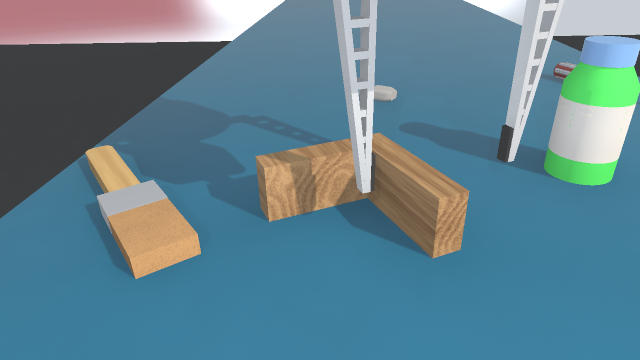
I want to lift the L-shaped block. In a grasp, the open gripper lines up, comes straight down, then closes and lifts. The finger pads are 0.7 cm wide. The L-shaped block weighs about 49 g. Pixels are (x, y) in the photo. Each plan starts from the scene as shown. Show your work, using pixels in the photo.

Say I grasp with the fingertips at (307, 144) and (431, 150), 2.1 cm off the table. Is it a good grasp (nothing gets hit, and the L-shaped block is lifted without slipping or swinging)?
Way in: clear.
Between the pads: nothing. They close 0.3 cm to the side of it.
Answer: No

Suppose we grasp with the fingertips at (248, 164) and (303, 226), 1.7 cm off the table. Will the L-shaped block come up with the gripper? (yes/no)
Way in: clear.
The fingers overlap it by 1.7 cm from their tips.
Width at the pads: 1.6 cm
Once gripped, the pads press on it head-on.
Weight: about 49 g
Center of mass: (363, 183), 5.3 cm horizontally from the middle of where it's gripped
The pads can hold that.
Answer: yes
